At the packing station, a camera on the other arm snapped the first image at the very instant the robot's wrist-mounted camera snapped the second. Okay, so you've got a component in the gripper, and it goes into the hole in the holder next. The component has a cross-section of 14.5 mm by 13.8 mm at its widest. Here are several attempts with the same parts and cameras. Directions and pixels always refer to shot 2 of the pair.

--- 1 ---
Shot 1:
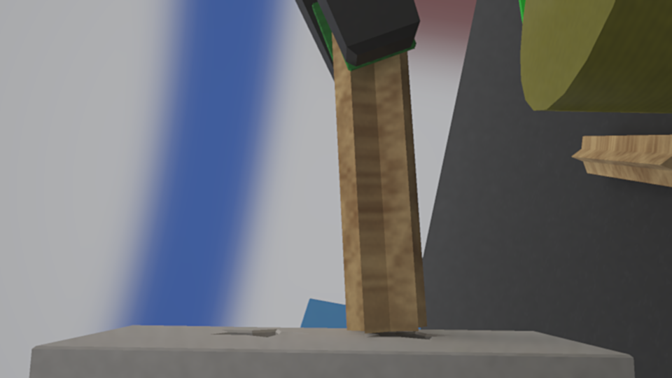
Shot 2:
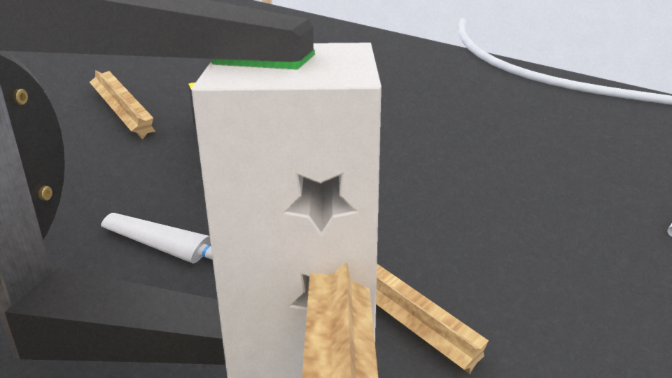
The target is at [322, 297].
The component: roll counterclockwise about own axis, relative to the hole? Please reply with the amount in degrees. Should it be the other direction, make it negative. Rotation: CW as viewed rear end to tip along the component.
18

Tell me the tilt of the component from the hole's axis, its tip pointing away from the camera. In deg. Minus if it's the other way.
4
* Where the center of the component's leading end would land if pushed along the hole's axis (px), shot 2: [336, 287]
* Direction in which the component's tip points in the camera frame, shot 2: [0.00, -0.39, 0.92]

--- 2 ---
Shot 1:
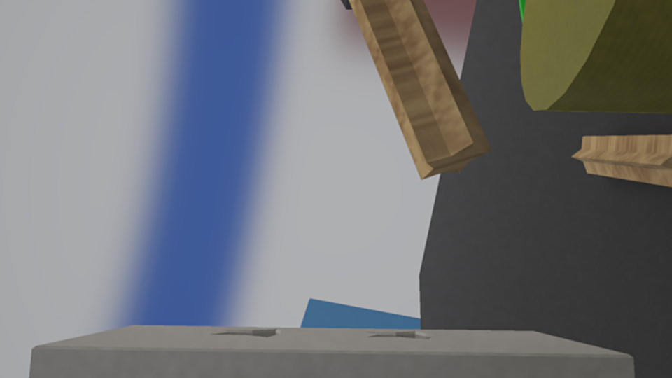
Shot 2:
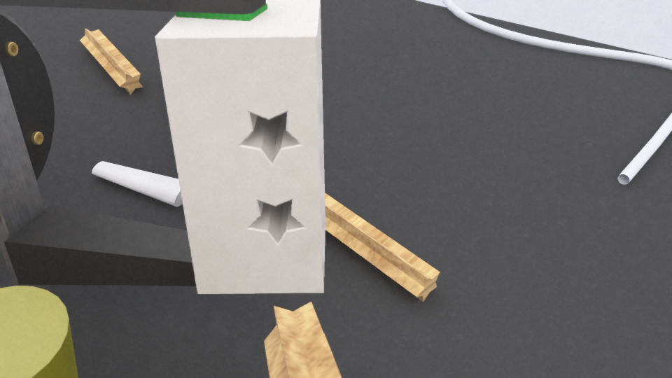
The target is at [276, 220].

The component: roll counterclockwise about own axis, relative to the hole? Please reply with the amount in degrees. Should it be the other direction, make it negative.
0

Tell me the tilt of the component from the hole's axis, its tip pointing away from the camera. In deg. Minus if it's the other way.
20
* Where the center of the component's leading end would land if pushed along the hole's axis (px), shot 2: [300, 249]
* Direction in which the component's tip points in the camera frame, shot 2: [-0.18, -0.19, 0.97]
